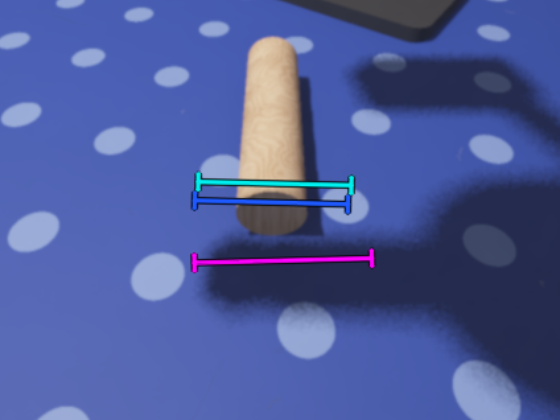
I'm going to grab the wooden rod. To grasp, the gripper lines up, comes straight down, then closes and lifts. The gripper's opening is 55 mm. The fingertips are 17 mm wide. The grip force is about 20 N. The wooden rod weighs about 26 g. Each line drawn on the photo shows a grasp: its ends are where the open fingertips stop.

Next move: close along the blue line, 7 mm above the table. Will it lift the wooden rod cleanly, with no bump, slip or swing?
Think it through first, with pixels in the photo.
Open fingertips: [194, 200] and [348, 204]
Way in: clear.
The fingers overlap it by 17 mm from their tips.
Width at the pads: 23 mm
Once gripped, the pads press on it head-on.
Weight: about 26 g
Center of mass: [272, 122], 38 mm horizontally from the middle of where it's gripped
The pads can hold that.
Answer: Yes
